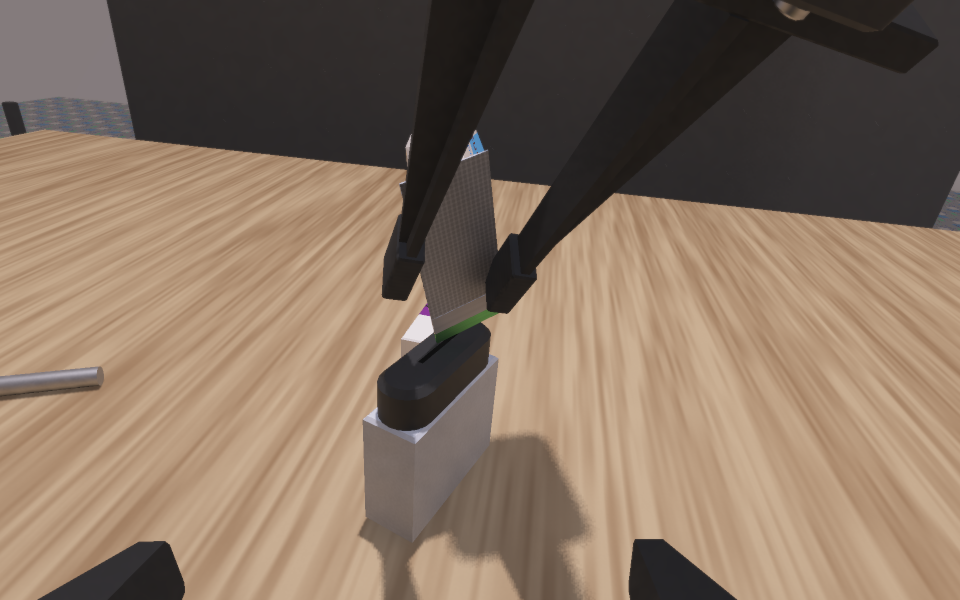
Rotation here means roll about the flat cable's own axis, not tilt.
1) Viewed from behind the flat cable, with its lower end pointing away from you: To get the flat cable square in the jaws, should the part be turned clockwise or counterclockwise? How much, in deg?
21.8° clockwise

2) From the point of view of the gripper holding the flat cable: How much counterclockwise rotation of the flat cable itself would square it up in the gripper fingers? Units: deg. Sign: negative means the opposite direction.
-21.8
